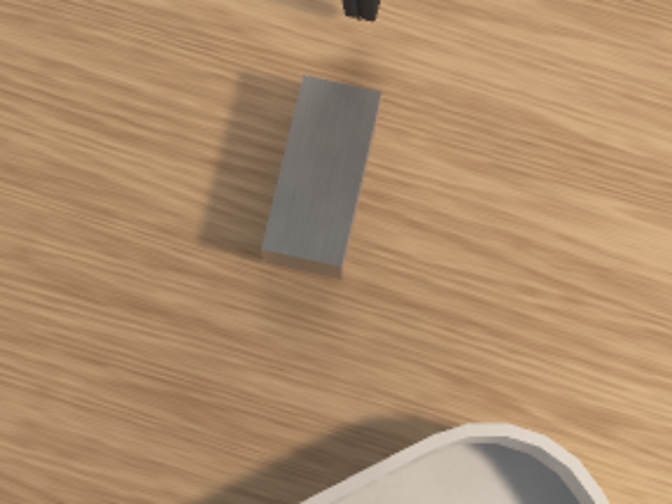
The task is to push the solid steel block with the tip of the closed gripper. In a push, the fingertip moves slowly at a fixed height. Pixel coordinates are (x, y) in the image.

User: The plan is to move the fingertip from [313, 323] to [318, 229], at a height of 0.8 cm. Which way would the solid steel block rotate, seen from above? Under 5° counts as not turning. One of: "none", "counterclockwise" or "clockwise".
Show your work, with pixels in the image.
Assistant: In the image, it goes mostly up.
The center of mass is at [322, 177].
The push's line passes through the center of mass.
Pushing up, through the center of mass, slides it with almost no turn.
Answer: none
